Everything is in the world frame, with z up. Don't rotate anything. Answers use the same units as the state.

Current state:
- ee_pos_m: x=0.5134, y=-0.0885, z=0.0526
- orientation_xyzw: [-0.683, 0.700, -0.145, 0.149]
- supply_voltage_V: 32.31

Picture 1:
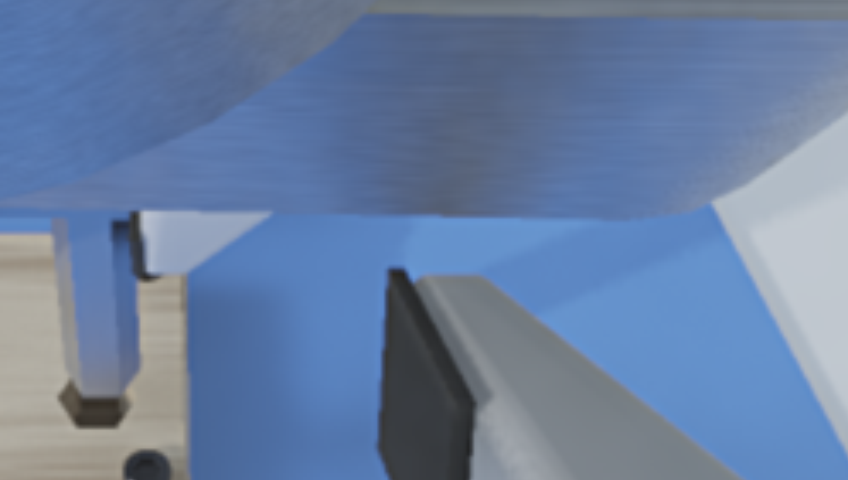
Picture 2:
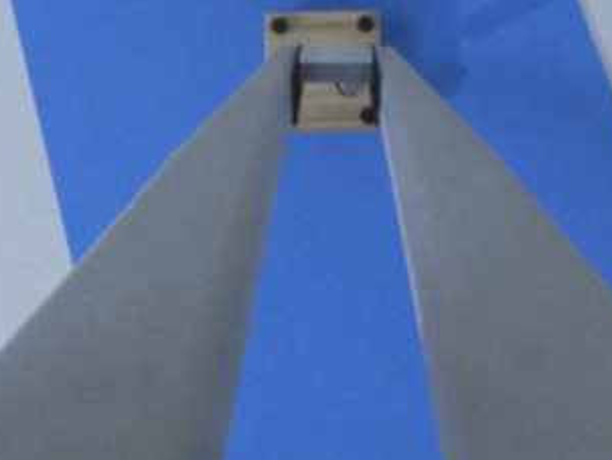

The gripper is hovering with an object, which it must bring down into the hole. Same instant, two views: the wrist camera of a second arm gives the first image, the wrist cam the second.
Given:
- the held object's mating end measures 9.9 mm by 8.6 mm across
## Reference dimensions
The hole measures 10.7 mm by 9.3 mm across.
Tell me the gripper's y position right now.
-0.0885 m
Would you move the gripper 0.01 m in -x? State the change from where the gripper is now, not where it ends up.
x=-0.0100, y=0.0000, z=0.0000
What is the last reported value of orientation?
[-0.683, 0.700, -0.145, 0.149]
